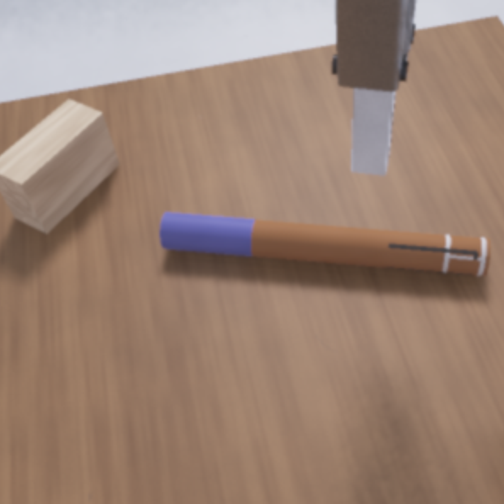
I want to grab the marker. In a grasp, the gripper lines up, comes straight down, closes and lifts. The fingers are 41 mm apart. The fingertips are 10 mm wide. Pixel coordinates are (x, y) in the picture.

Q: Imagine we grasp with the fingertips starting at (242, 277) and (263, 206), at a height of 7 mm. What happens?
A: It's held firmly, and lifts cleanly.
